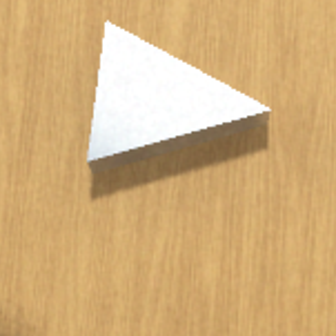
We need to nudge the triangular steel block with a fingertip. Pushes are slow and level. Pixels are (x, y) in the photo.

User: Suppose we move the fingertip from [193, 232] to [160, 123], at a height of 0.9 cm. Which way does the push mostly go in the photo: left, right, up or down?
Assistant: up

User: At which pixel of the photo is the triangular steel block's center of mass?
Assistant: [155, 104]

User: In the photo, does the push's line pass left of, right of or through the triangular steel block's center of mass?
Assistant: Through it

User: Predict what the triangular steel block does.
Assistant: It slides along with almost no turn.
